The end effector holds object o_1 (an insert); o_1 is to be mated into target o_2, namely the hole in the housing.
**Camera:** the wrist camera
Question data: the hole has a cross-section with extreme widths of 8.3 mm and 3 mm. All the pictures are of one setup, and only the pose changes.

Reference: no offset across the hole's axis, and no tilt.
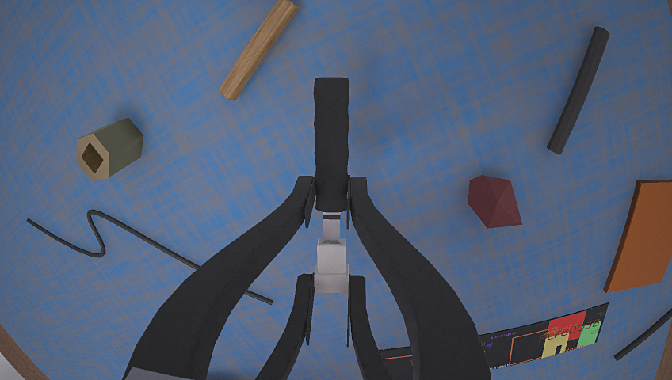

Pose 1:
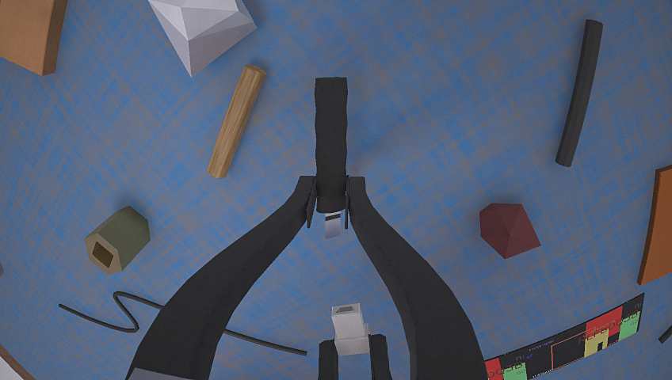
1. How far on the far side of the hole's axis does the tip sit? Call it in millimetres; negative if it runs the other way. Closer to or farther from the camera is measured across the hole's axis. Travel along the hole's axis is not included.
15.0
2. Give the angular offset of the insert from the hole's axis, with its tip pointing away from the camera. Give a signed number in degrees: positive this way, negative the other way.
3
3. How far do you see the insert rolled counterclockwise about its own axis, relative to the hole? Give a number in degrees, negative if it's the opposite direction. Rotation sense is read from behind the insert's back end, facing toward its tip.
32
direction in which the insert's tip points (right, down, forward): [0.00, 0.92, 0.38]

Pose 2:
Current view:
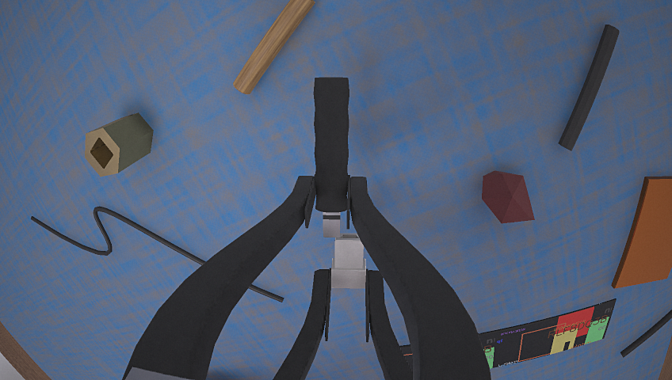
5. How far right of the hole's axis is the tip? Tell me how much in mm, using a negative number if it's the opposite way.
-7.4
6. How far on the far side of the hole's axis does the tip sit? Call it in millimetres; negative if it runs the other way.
-0.2
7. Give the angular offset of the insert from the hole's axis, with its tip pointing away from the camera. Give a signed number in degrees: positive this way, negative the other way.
0
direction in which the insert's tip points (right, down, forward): [0.00, 0.92, 0.38]

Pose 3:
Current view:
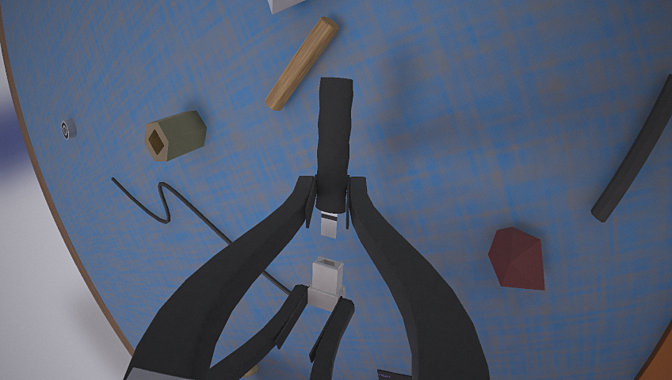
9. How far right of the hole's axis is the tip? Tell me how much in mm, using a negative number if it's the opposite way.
0.0
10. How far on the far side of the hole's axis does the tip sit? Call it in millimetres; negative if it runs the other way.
0.0
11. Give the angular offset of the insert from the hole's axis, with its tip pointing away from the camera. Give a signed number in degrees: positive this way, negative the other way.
0
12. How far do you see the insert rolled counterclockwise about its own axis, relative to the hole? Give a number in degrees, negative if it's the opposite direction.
0
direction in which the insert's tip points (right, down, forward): [-0.05, 0.91, 0.40]

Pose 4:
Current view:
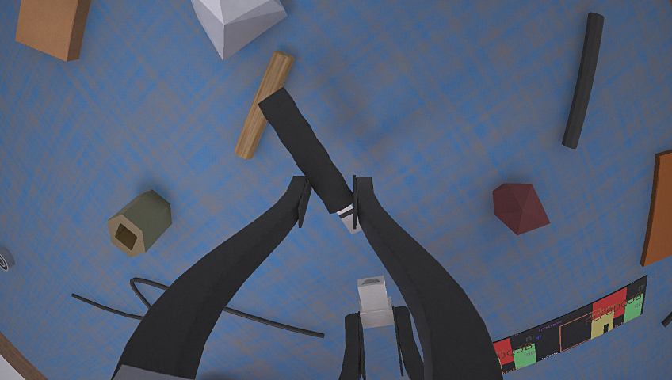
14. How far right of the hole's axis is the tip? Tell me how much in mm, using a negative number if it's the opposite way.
-0.8
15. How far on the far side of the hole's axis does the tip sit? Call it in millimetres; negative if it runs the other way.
2.2
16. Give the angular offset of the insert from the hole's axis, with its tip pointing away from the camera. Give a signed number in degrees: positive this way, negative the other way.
-2
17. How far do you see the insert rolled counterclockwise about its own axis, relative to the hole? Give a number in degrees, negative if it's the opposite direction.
-7
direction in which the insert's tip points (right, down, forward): [0.53, 0.80, 0.28]

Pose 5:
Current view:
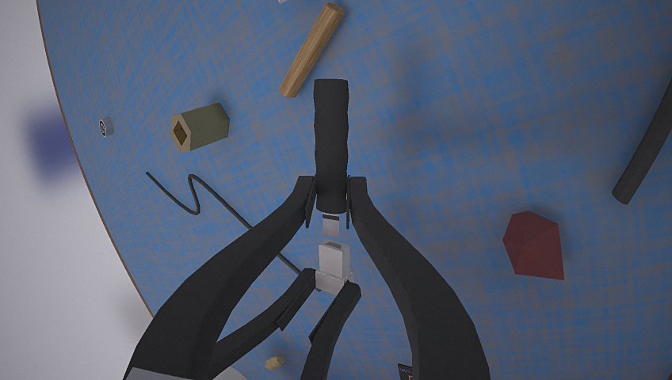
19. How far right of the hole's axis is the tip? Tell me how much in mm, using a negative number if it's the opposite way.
-1.0
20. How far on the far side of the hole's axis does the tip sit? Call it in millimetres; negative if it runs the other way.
-1.5
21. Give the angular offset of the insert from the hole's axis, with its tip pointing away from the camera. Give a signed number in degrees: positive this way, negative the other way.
3
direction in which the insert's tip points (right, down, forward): [0.00, 0.89, 0.45]

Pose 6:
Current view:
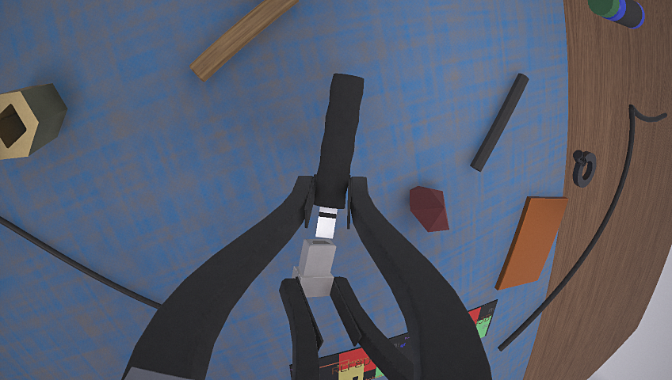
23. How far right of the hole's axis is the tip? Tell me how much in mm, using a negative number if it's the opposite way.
1.0
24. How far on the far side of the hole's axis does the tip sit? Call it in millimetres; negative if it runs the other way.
-0.8
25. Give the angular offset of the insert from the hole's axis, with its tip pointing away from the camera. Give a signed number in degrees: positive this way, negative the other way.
-7
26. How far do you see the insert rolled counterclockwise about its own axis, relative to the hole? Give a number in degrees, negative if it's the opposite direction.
-20
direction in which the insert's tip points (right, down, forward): [-0.15, 0.98, 0.14]

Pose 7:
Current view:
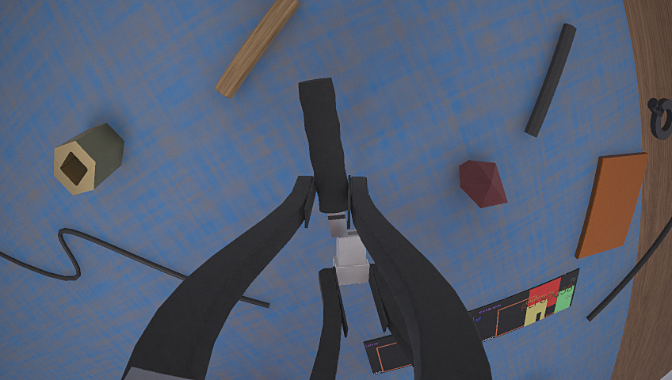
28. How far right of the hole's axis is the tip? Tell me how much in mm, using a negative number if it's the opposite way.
-4.9
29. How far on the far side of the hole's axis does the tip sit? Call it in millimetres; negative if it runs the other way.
-3.2
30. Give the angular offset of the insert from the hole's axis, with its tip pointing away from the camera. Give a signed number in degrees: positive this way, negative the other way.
2
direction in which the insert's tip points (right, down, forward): [0.14, 0.90, 0.41]
